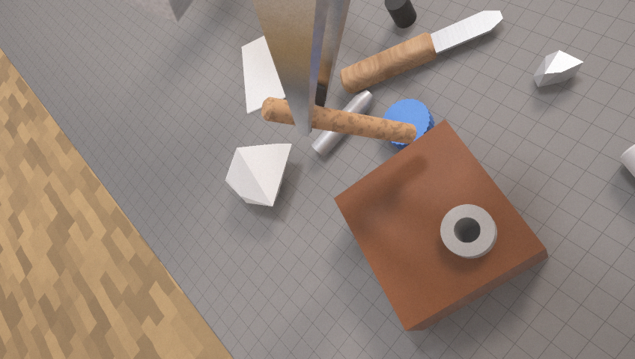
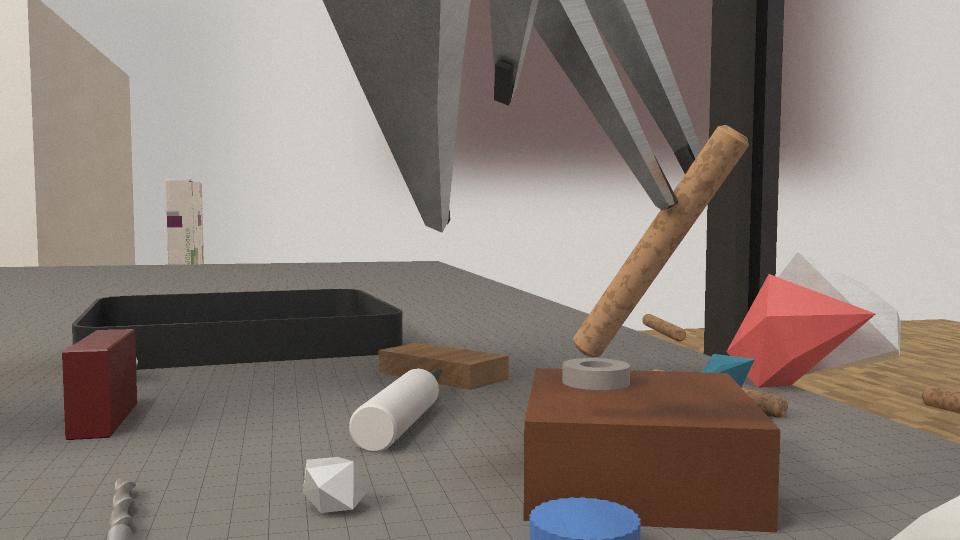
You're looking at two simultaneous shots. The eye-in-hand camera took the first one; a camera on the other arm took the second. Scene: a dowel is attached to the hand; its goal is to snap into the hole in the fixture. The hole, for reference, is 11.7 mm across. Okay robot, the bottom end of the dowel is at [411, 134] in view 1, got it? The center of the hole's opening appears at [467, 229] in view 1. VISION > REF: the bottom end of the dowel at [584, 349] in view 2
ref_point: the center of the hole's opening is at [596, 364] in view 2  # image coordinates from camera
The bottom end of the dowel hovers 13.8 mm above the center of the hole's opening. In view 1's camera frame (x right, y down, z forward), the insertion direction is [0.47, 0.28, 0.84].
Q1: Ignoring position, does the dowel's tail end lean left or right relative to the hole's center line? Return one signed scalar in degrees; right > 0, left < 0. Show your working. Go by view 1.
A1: Tip at [411, 134]
50 mm back along its center line: [319, 118]
If it were straight, that would be at [373, 87]
The difference has a component of 64.4 px left
At about 2.32 px/mm, that's 64.4 / 2.32 = 27.8 mm
Its tail end leans asin(27.8 / 50) = 34° that way, so its tip points right
So: -34
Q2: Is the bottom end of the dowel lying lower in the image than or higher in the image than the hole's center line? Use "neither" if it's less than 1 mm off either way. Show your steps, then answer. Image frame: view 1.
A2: Tip at [411, 134], hole at [467, 229]
Gap along the axis ≈ 13.8 mm
Pushed straight in, it lands at [420, 144]
Its miss has a component of 91.3 px up in the image
Scale that way ≈ 2.0 px/mm
Offset = 91.3 / 2.0 = 45.6 mm
So: higher
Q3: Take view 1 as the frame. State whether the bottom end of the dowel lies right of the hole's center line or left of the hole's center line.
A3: left
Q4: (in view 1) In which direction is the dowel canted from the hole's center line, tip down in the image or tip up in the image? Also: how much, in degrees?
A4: 3° up
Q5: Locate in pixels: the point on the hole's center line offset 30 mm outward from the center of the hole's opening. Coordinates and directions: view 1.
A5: [452, 216]
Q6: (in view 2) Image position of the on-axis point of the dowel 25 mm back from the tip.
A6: [631, 282]
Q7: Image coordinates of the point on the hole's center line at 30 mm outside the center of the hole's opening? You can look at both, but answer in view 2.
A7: [597, 280]
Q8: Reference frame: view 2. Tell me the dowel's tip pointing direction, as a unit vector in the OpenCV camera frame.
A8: [-0.49, 0.80, 0.33]
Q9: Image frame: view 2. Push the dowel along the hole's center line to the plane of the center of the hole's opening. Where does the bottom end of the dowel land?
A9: [584, 395]
